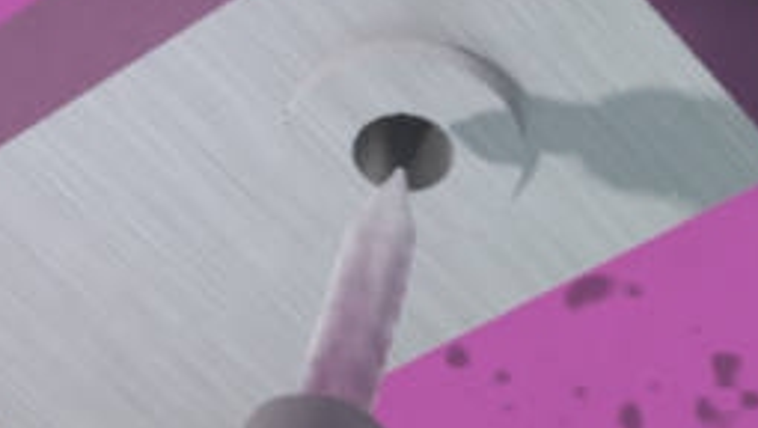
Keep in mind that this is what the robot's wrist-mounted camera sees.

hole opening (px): (403, 153)
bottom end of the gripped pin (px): (400, 172)
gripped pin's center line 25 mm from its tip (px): (337, 395)
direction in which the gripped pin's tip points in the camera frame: [0.27, -0.58, 0.77]
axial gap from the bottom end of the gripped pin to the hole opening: 6.5 mm
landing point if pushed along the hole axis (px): (404, 121)
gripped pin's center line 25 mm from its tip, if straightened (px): (382, 400)
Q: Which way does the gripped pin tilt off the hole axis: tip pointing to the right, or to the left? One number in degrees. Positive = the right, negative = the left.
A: 7
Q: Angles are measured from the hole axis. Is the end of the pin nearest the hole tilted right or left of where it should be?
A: right
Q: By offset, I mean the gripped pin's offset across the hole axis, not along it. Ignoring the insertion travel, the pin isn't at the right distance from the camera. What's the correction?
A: Move it farther from the camera.
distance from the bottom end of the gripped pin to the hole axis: 3.3 mm
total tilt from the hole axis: 7°
